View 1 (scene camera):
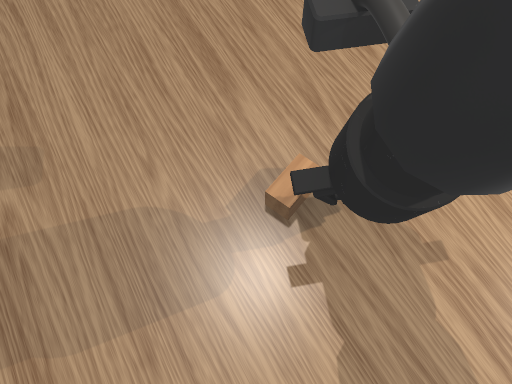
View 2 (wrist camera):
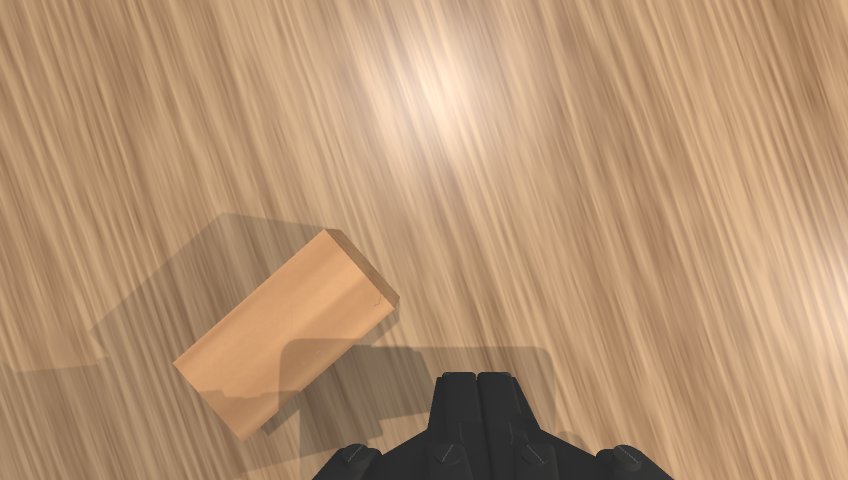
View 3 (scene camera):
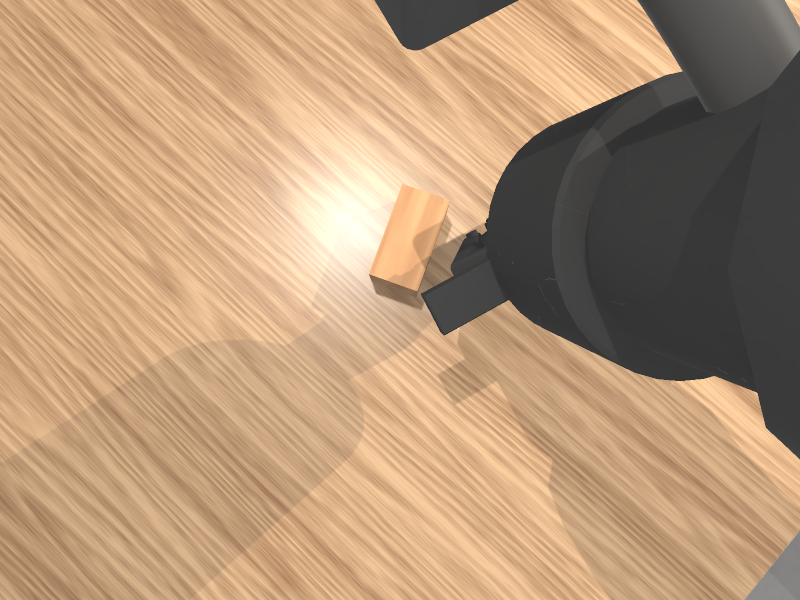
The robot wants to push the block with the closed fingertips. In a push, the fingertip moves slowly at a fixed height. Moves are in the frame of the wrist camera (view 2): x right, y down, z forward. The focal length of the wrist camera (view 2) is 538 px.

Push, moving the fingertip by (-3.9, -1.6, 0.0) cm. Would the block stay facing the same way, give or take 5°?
No.
